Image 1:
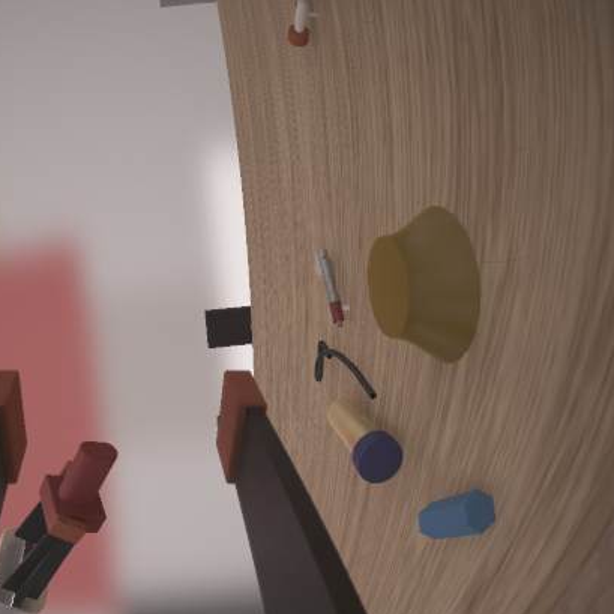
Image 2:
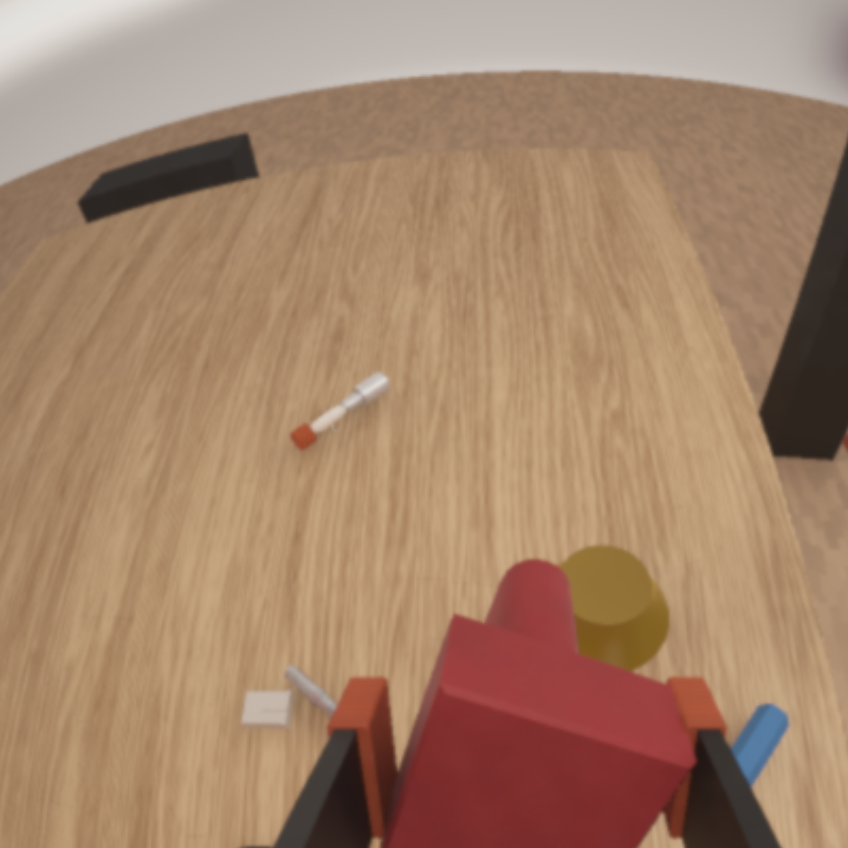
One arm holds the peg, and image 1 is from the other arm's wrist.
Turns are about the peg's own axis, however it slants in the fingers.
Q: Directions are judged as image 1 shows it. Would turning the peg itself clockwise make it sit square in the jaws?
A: Yes
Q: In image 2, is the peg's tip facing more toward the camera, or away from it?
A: Away
